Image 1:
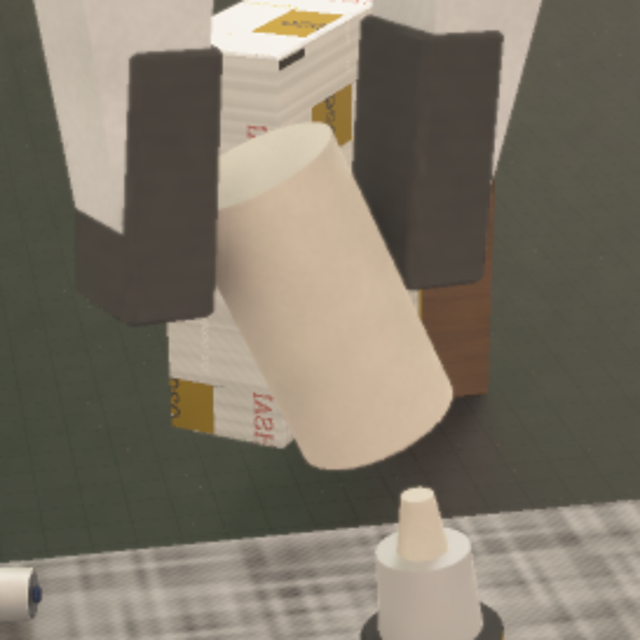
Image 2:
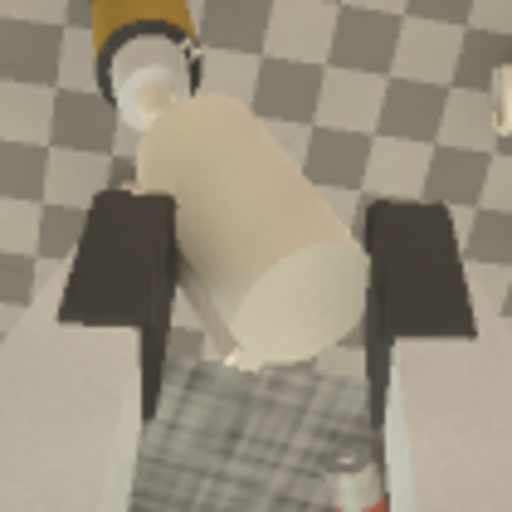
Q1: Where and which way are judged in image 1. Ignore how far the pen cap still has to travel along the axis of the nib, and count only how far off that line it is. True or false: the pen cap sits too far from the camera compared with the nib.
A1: False

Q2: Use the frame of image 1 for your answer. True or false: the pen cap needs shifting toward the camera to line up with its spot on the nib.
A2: False

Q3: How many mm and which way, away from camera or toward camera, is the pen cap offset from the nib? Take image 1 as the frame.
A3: 2.6 mm toward the camera.

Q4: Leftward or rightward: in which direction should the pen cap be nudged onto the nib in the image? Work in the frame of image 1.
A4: Rightward

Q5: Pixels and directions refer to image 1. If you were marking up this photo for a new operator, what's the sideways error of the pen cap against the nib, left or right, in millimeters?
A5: Left, 3.1 mm

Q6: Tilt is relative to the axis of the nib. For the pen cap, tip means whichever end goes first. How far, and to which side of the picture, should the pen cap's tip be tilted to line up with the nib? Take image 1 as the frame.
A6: 18° to the left

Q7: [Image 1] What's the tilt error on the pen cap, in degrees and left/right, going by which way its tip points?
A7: 18° right

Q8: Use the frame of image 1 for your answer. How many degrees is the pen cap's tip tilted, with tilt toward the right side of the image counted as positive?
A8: 18°

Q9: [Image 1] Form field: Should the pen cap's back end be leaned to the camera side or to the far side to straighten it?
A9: The back end should be leaned 2° to the far side.
